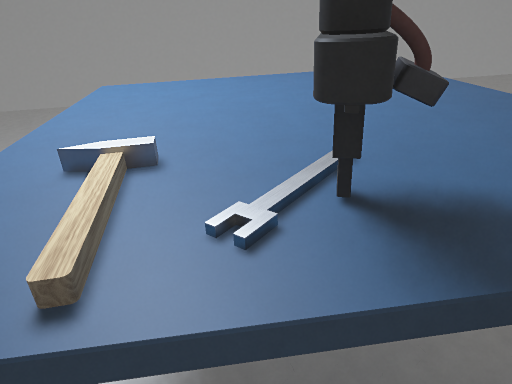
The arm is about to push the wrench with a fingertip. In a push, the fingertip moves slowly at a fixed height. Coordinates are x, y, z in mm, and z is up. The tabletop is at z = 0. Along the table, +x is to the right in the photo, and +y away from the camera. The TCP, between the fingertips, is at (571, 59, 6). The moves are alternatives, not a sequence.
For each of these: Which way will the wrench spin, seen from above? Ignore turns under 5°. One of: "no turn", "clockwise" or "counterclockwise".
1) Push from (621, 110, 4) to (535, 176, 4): counterclockwise
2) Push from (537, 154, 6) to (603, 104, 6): clockwise
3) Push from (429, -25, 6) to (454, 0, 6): no turn
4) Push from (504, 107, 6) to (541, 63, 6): clockwise
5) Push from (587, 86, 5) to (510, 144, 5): counterclockwise
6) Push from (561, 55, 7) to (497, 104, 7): counterclockwise
